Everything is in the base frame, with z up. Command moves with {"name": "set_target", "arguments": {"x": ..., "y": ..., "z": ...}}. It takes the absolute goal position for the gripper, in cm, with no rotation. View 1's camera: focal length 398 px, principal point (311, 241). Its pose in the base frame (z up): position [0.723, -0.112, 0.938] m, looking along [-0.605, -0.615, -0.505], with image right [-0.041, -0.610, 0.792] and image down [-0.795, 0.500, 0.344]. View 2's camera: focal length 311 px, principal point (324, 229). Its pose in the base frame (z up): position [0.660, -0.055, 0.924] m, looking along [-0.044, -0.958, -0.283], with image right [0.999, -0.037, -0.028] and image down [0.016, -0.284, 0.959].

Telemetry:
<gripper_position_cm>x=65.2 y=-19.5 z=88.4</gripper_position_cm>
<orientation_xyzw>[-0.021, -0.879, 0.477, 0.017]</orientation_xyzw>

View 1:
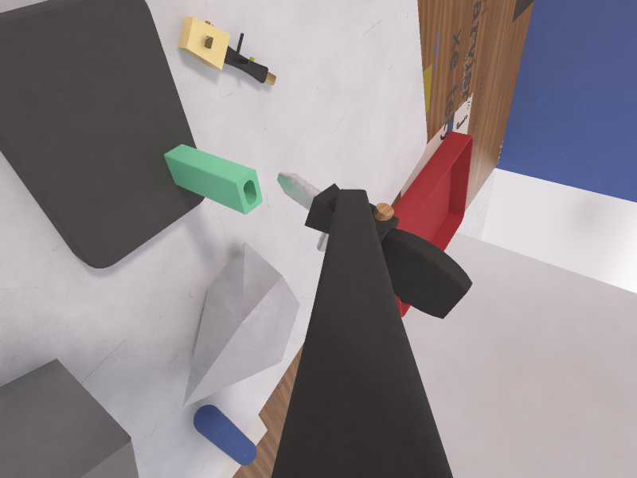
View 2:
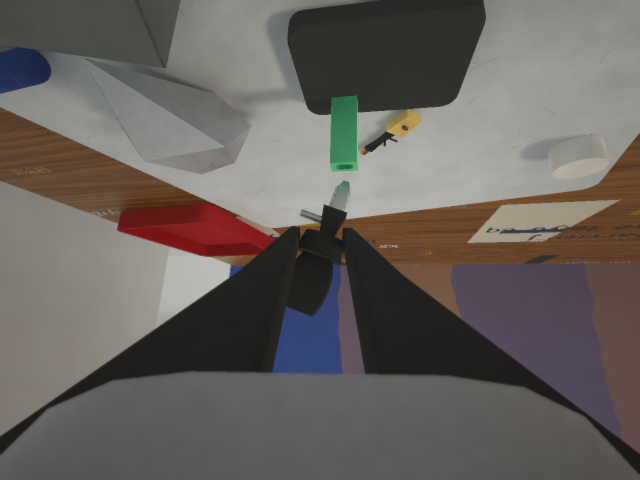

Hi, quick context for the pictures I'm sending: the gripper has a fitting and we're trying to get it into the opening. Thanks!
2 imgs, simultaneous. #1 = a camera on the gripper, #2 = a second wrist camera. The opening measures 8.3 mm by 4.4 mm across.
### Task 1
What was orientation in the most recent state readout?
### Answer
[-0.021, -0.879, 0.477, 0.017]
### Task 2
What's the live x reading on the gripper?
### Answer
65.2 cm
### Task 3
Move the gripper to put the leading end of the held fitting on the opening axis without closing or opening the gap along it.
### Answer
{"name": "set_target", "arguments": {"x": 65.1, "y": -18.4, "z": 88.4}}
